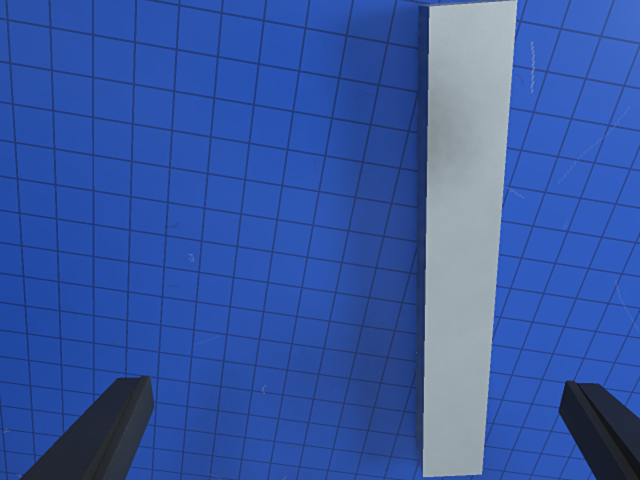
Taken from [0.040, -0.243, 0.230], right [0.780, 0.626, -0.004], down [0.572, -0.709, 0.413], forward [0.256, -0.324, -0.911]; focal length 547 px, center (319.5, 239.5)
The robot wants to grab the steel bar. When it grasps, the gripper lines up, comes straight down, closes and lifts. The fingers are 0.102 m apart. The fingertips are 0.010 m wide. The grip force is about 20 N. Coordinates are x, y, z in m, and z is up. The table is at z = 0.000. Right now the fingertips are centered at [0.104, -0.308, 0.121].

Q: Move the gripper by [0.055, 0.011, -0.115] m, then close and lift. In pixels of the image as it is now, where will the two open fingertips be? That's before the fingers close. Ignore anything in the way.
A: [337, 270] and [559, 272]

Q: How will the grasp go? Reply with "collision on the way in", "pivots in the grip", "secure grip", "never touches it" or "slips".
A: secure grip

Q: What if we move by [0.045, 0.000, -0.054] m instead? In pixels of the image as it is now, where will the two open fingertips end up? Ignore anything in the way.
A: [303, 354] and [585, 357]

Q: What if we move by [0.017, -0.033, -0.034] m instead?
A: [173, 409] and [478, 412]

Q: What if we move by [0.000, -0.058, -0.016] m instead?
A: [70, 473] and [398, 476]

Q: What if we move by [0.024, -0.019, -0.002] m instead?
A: [192, 472] and [562, 476]

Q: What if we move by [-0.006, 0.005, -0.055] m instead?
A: [190, 264] and [494, 268]

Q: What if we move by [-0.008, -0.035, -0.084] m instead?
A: [150, 296] and [400, 299]

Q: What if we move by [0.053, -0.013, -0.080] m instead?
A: [299, 346] and [544, 349]
